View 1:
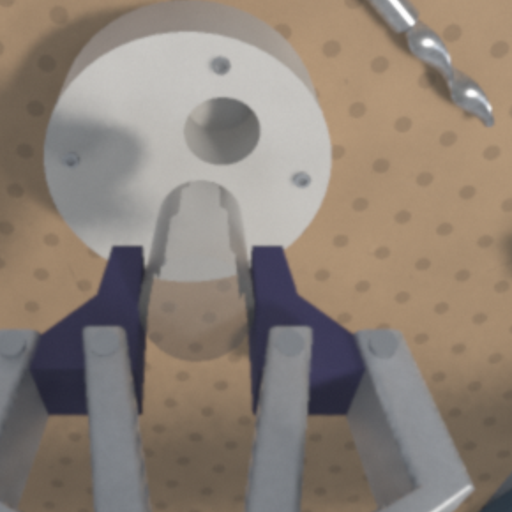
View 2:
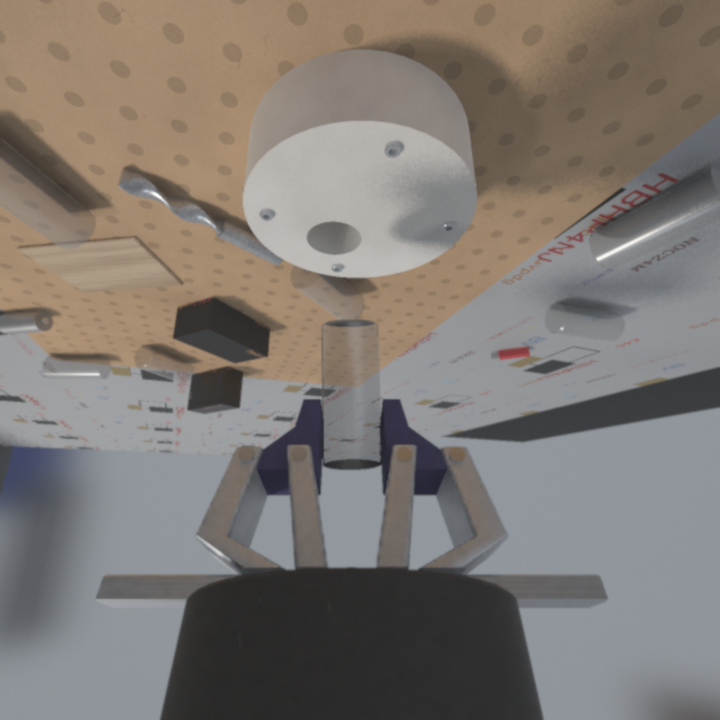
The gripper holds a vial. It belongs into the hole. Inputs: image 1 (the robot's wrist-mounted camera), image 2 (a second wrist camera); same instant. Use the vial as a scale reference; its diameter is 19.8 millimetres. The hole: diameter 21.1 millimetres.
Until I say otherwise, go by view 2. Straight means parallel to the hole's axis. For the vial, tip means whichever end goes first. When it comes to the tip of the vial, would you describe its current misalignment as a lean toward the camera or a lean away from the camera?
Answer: Toward
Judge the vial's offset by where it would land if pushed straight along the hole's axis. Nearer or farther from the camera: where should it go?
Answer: farther
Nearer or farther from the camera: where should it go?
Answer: farther
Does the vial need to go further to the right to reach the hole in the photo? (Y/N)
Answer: N
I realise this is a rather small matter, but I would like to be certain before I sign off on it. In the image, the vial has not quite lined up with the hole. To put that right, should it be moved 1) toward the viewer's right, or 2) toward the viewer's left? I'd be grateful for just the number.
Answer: 2
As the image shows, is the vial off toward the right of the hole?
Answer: Yes
